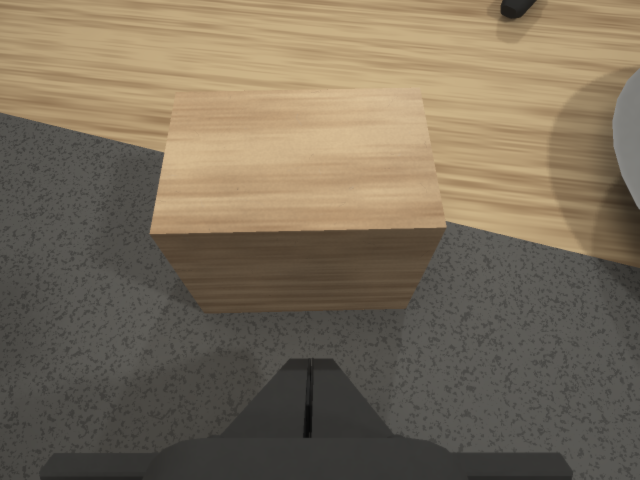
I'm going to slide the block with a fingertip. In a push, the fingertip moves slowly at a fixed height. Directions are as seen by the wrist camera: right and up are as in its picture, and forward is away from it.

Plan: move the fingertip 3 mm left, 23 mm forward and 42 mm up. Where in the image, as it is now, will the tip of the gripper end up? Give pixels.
(305, 237)

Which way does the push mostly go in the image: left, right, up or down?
up

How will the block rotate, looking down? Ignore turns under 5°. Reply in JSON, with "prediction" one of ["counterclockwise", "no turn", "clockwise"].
{"prediction": "no turn"}

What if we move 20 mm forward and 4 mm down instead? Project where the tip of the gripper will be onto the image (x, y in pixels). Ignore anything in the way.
(312, 368)
